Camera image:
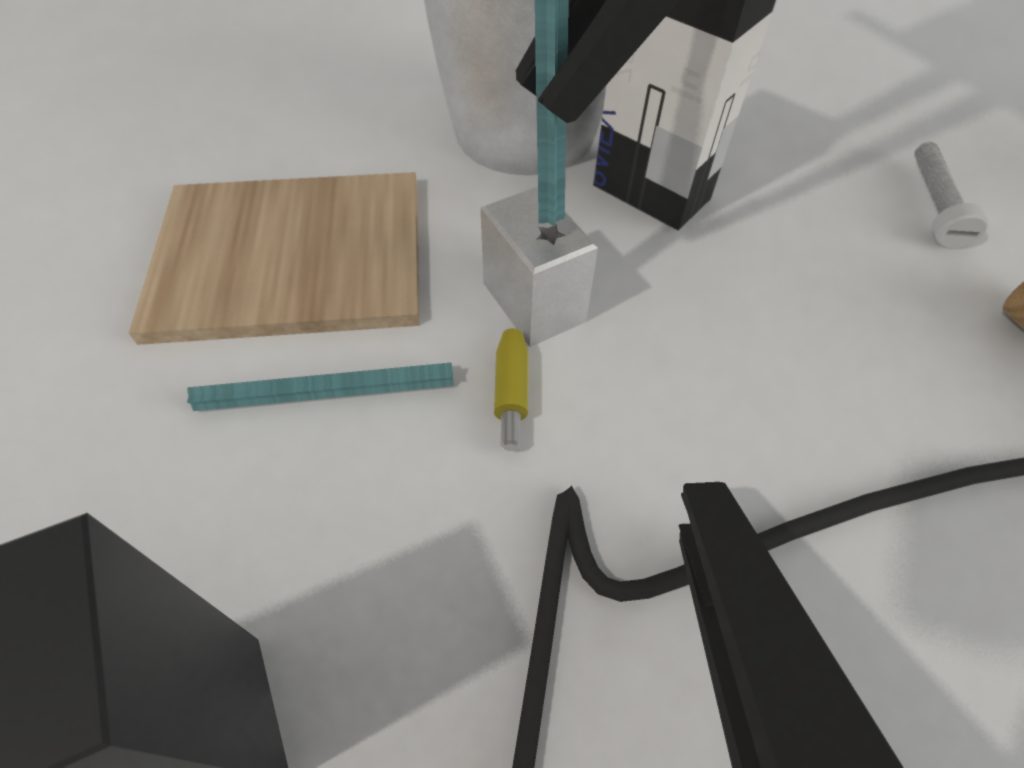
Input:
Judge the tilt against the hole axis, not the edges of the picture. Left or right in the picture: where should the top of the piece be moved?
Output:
Right

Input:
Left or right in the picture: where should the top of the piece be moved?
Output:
Right

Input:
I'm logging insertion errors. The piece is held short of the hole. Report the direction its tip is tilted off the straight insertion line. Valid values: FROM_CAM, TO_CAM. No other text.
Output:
TO_CAM

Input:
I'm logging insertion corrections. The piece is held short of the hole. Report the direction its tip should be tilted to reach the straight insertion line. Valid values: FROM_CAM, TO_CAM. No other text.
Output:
FROM_CAM
